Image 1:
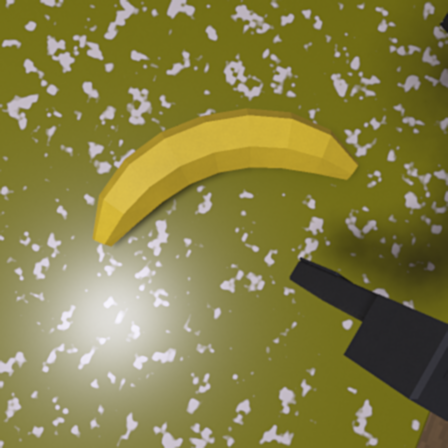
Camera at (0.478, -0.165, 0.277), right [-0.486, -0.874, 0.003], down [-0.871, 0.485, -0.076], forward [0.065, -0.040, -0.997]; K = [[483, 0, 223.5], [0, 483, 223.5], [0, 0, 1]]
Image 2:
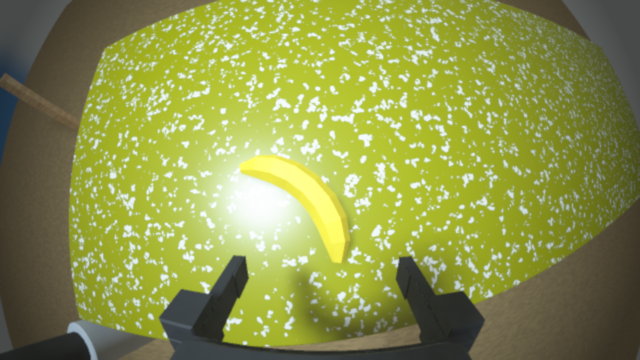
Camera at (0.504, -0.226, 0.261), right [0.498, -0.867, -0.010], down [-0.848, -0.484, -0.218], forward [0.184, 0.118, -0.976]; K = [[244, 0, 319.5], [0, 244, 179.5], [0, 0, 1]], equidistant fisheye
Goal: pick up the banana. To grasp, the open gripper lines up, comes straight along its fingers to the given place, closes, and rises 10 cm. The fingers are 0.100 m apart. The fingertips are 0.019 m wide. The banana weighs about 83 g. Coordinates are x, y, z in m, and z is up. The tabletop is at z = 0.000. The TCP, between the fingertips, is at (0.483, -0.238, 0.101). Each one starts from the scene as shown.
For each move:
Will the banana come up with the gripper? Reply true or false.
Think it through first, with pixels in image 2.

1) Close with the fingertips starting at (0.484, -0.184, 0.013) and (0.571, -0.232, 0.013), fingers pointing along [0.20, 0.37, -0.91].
Open fingertips: (276, 229) and (359, 179)
Their height above the table: 0.013 m
Way in: clear.
The fingers overlap it by 0.020 m from their tips.
Width at the pads: 0.033 m
Once gripped, the pads press on it head-on.
Weight: about 83 g
Center of mass: (303, 194)
The pads can hold that.
Answer: true

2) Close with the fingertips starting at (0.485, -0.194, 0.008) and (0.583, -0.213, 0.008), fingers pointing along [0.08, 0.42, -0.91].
Open fingertips: (286, 234) and (347, 163)
Their height above the table: 0.008 m
Way in: clear.
The fingers overlap it by 0.026 m from their tips.
Width at the pads: 0.036 m
Once gripped, the pads press on it about 5° from head-on.
Weight: about 83 g
Center of mass: (303, 194)
The pads can hold that.
Answer: true

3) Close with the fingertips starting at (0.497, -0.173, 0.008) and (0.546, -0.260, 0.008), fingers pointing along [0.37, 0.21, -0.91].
Open fingertips: (275, 214) and (370, 214)
Their height above the table: 0.008 m
Way in: clear.
The fingers overlap it by 0.024 m from their tips.
Width at the pads: 0.042 m
Once gripped, the pads press on it about 5° from head-on.
Weight: about 83 g
Center of mass: (303, 194)
The pads can hold that.
Answer: true

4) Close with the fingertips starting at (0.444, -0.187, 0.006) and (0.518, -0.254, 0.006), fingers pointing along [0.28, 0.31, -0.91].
Open fingertips: (262, 263) and (352, 235)
Their height above the table: 0.006 m
Way in: clear.
The fingers overlap it by 0.017 m from their tips.
Width at the pads: 0.032 m
Once gripped, the pads press on it about 10° from head-on.
Weight: about 83 g
Center of mass: (303, 194)
The pads can hold that.
Answer: true

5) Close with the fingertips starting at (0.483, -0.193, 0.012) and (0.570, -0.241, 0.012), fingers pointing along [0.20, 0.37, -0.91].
Open fingertips: (283, 235) and (366, 185)
Their height above the table: 0.012 m
Way in: clear.
The fingers overlap it by 0.021 m from their tips.
Width at the pads: 0.032 m
Once gripped, the pads press on it about 5° from head-on.
Weight: about 83 g
Center of mass: (303, 194)
The pads can hold that.
Answer: true
